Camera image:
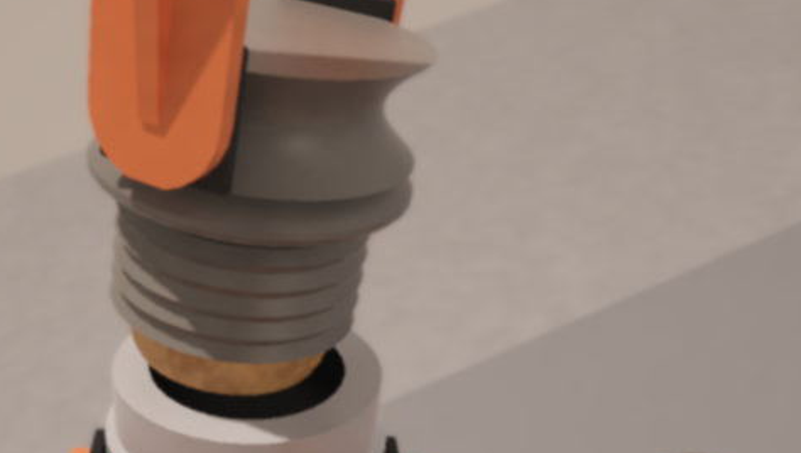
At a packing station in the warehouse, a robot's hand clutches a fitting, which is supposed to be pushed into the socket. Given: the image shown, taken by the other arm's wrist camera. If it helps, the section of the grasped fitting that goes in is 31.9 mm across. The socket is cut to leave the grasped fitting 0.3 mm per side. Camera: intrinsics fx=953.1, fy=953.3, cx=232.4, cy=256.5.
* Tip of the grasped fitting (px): x=226, y=341
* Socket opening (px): x=247, y=363
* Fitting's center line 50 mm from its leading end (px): x=267, y=42
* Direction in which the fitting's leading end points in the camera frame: [-0.12, 0.89, 0.45]
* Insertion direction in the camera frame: [-0.02, 0.91, 0.42]
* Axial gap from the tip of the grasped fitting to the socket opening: 3.3 mm
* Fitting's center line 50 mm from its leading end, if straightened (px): x=231, y=37
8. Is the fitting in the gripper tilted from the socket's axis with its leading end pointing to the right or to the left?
Left
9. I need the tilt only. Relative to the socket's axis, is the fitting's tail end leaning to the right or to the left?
Right
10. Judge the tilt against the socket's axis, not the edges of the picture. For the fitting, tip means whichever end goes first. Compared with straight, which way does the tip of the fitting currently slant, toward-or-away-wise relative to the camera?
Away from the camera
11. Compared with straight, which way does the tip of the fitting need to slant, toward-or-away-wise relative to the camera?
Toward the camera
